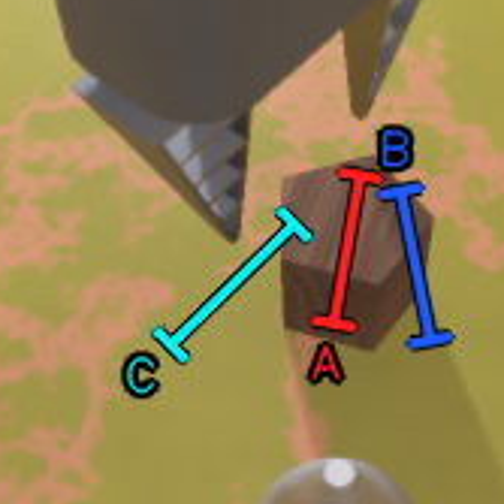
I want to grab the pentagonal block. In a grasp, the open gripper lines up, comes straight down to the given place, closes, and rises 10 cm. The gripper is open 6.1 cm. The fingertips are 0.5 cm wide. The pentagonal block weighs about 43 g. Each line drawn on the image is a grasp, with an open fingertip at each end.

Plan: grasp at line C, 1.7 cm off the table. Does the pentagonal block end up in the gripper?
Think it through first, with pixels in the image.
Open fingertips: (170, 344) and (294, 224)
Way in: a finger hits the pentagonal block at (298, 183).
Answer: No.
